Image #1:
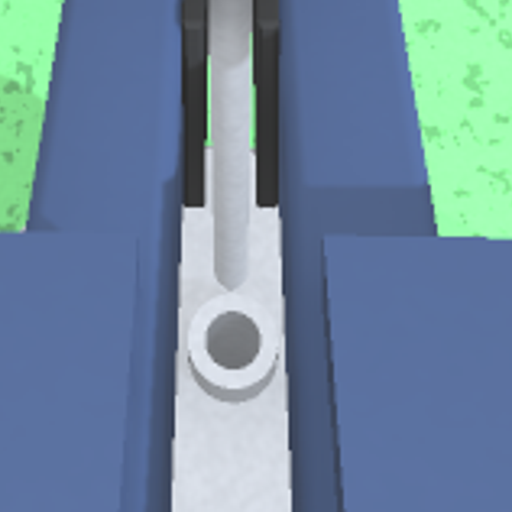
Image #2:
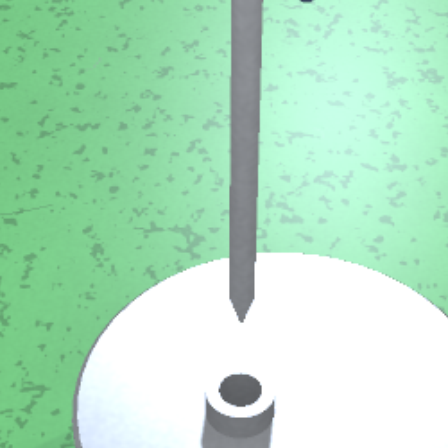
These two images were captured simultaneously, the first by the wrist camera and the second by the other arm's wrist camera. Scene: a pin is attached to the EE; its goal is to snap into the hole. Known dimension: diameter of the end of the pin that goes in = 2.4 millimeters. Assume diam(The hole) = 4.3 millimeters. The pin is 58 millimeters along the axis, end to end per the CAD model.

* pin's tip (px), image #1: (231, 289)
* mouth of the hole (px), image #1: (233, 340)
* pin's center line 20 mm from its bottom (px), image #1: (230, 175)
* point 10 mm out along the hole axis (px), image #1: (233, 293)
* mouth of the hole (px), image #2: (240, 389)
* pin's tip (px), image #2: (241, 321)
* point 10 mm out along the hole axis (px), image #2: (242, 323)
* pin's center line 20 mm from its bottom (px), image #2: (244, 165)
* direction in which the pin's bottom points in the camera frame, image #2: [0.00, 0.65, 0.76]
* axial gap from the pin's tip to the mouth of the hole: 10.5 mm
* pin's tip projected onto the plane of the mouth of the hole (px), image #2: (239, 391)
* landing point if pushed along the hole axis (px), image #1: (231, 338)
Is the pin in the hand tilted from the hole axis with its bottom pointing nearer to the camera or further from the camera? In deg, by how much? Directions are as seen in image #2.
0°
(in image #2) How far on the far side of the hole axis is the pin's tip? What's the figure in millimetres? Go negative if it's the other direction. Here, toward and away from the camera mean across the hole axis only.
-0.2
